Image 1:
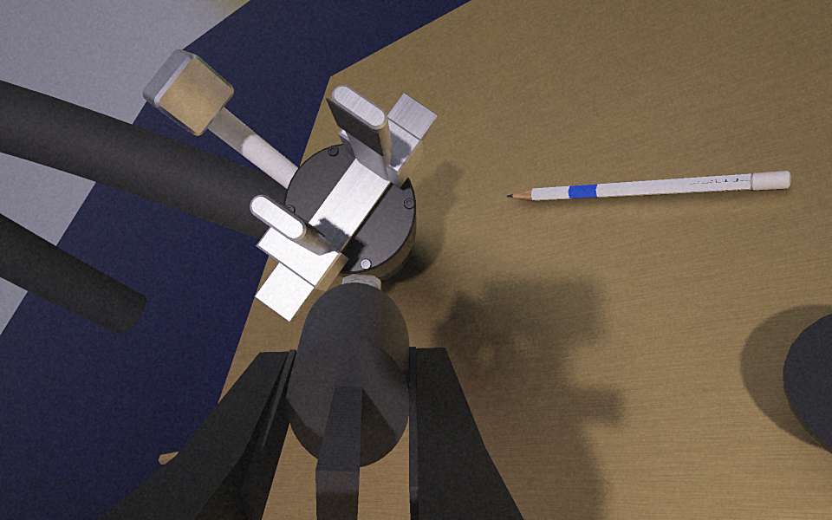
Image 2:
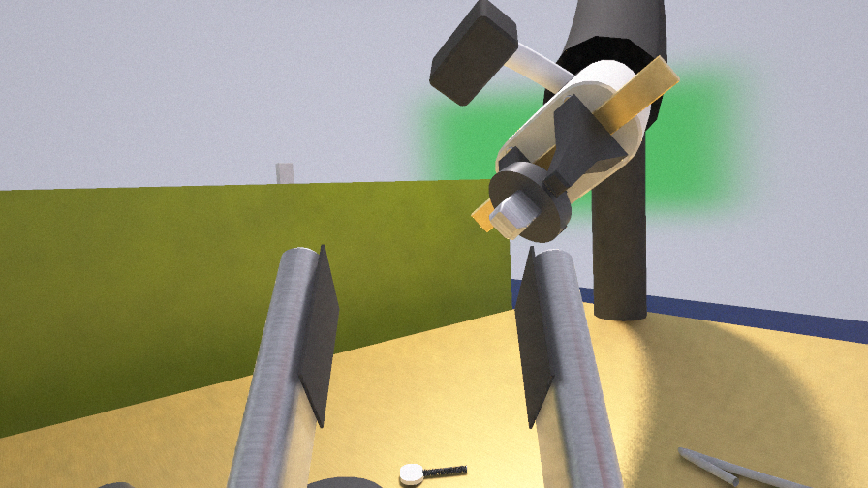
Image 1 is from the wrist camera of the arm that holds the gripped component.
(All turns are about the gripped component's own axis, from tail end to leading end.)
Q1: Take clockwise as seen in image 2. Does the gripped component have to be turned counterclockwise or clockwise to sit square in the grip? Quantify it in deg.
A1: clockwise, 6°
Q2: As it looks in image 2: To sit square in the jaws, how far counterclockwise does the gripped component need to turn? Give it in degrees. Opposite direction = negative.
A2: -6
